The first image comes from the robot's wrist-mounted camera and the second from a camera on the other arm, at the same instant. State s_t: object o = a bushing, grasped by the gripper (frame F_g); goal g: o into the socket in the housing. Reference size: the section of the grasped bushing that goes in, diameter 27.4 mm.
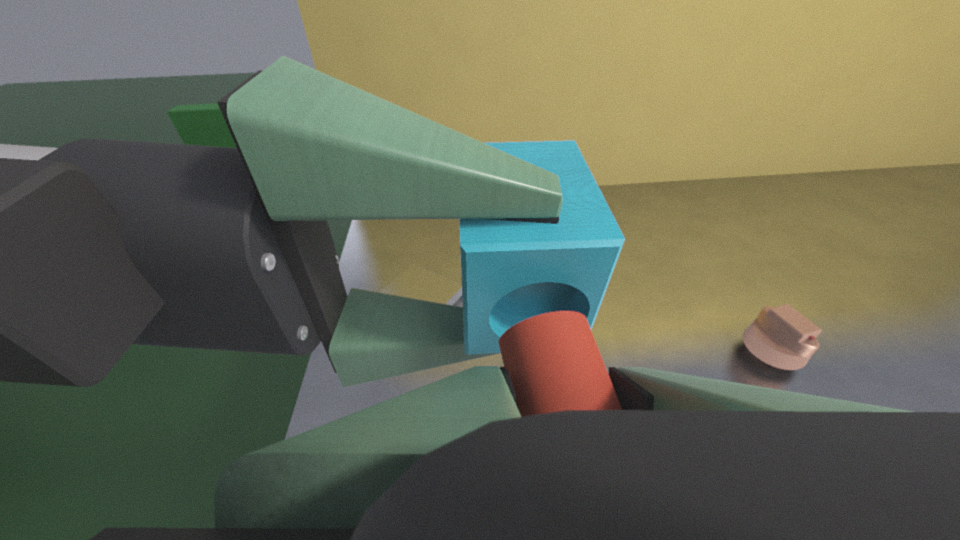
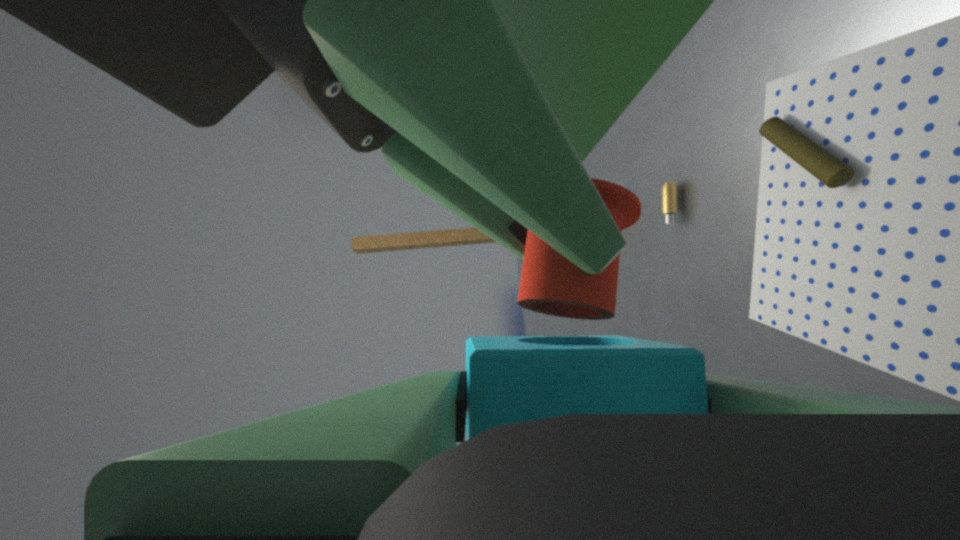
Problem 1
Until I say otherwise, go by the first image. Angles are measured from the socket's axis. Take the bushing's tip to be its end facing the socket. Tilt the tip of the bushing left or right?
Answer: Right
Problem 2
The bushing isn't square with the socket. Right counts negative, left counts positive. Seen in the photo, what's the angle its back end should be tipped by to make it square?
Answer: 5°
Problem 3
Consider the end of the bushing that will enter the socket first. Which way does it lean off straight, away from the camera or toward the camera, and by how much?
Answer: Toward the camera, 12°
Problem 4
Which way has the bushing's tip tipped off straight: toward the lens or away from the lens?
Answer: Toward the lens, by 12°.
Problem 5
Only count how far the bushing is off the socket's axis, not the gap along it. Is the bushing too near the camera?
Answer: Yes
